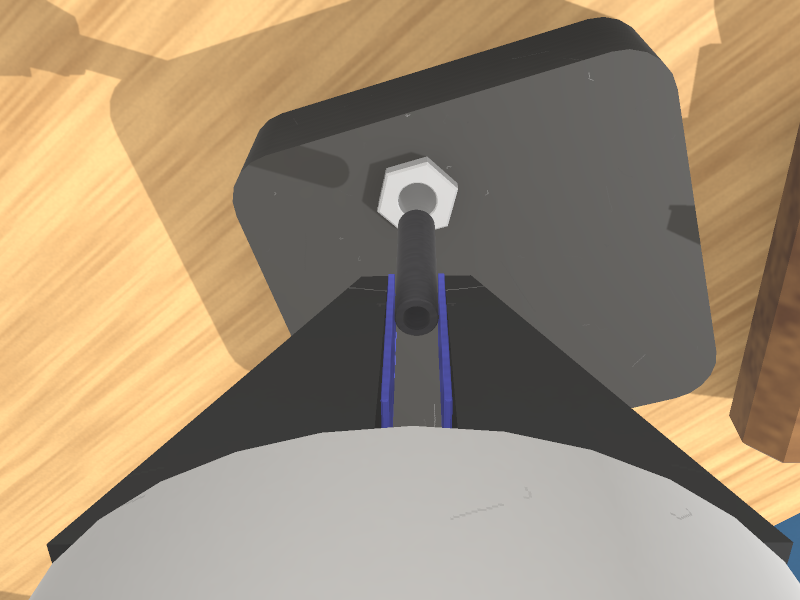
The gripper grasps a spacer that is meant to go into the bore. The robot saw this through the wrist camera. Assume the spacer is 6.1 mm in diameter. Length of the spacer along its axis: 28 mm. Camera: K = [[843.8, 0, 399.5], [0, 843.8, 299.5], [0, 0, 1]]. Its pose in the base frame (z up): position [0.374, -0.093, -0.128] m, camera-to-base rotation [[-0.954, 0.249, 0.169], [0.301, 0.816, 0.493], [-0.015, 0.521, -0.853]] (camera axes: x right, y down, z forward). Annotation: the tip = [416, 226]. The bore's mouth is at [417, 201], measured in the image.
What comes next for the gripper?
It's lined up and straight, so push it straight in.
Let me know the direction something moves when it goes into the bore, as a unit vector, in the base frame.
[0.00, 0.00, -1.00]
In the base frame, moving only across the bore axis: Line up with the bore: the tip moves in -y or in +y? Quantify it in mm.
-y, 0.1 mm
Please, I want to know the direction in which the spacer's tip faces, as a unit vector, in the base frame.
[0.00, 0.00, -1.00]
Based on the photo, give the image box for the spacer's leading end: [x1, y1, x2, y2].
[398, 209, 434, 242]
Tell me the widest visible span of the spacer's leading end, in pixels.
37 px
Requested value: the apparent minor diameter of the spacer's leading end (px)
33 px
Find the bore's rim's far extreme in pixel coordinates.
[417, 218]
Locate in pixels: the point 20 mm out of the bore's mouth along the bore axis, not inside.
[417, 255]
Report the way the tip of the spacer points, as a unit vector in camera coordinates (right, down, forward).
[0.02, -0.52, 0.85]
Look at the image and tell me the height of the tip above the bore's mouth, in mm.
9.5 mm
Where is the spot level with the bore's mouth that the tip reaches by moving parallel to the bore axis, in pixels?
[416, 202]
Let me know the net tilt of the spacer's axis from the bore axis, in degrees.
0°
